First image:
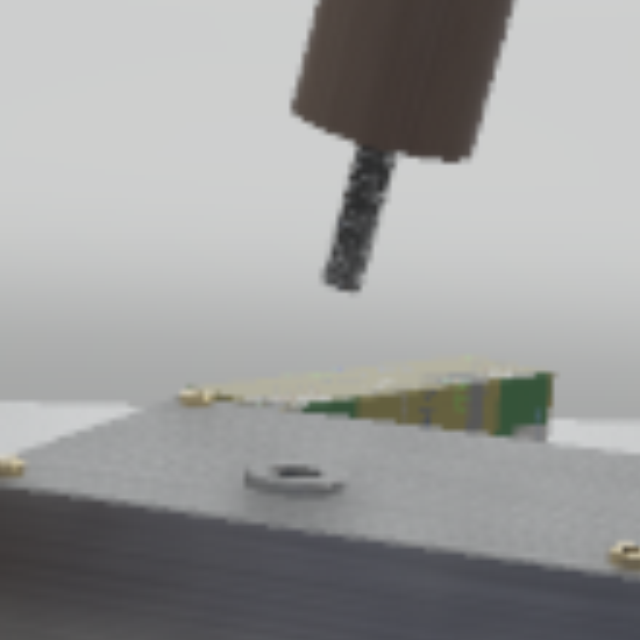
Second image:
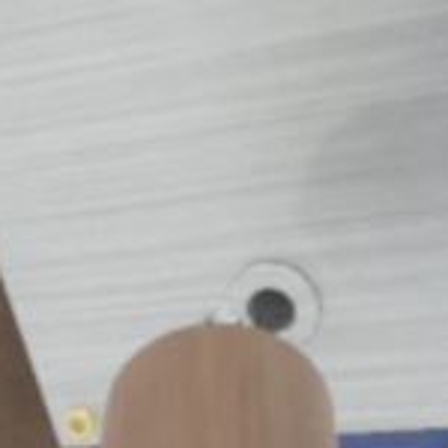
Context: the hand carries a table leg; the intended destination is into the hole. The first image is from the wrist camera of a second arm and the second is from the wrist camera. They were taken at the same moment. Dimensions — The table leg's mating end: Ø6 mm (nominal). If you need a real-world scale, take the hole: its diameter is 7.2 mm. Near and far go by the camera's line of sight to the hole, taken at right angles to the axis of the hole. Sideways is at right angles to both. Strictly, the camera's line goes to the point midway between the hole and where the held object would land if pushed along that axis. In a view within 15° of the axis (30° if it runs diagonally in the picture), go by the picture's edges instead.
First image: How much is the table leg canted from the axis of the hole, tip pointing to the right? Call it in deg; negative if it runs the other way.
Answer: -11

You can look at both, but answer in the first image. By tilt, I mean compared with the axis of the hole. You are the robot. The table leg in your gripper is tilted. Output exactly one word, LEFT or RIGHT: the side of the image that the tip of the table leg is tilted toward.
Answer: LEFT

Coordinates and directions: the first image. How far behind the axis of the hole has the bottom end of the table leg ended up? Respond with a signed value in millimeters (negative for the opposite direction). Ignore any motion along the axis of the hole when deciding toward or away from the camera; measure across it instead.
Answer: 9

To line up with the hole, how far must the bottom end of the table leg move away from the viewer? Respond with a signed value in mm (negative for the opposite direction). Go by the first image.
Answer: -9

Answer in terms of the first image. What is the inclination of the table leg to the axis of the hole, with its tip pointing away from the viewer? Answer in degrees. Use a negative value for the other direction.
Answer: 8
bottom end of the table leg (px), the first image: (341, 285)
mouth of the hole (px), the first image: (296, 471)
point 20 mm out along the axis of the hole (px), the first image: (305, 323)
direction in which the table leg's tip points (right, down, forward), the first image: [-0.23, 0.86, 0.46]
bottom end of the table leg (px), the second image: (220, 326)
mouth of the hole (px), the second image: (270, 312)
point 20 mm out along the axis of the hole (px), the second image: (237, 383)
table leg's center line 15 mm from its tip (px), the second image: (219, 393)
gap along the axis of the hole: 24 mm
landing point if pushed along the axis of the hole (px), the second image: (264, 242)
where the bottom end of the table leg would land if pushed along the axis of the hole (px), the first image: (329, 459)
